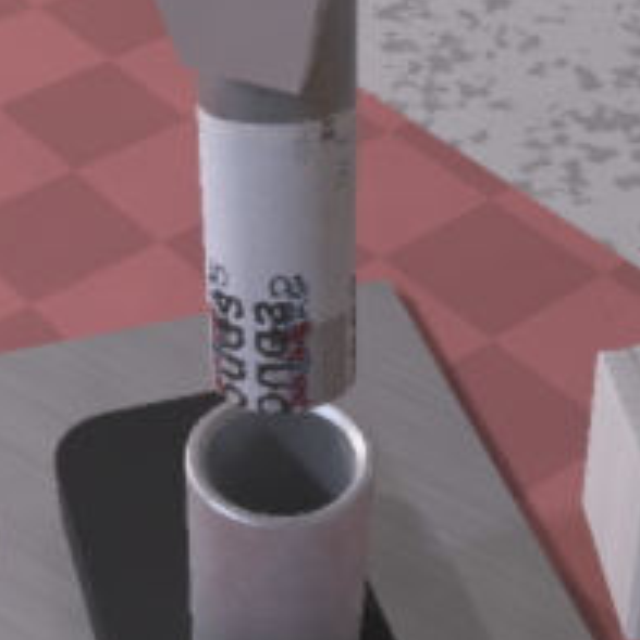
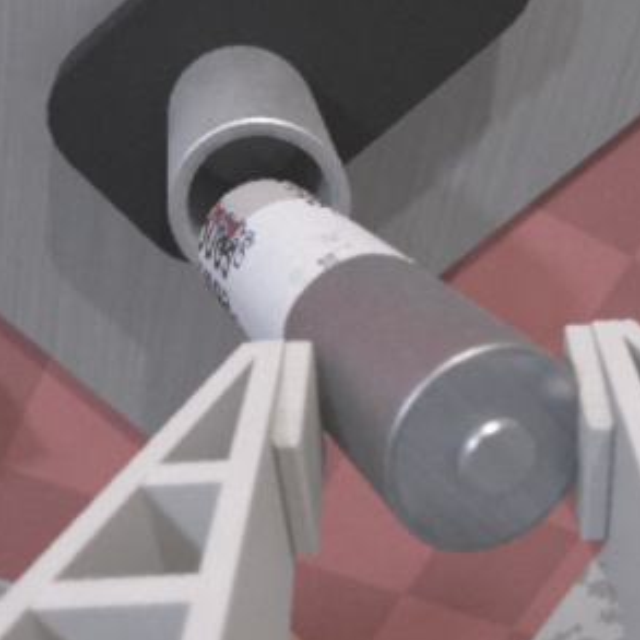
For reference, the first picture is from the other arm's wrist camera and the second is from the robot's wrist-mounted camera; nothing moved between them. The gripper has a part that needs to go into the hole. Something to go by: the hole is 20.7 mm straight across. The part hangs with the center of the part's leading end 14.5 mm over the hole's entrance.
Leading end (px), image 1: (283, 378)
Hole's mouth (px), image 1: (281, 453)
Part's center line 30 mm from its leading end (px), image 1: (278, 156)
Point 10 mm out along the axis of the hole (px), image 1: (283, 401)
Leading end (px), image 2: (266, 249)
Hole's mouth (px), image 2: (261, 209)
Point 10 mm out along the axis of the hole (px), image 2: (266, 235)
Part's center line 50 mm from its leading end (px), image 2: (418, 386)
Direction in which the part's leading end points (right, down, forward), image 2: [-0.39, -0.37, 0.84]
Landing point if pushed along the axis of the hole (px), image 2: (258, 209)
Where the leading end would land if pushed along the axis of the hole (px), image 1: (281, 455)

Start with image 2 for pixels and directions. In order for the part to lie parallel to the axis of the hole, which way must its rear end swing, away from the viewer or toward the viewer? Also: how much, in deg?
Away, 6°

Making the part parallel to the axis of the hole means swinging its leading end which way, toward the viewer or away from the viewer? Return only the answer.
Toward

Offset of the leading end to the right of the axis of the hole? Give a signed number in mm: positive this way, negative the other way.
-0.3
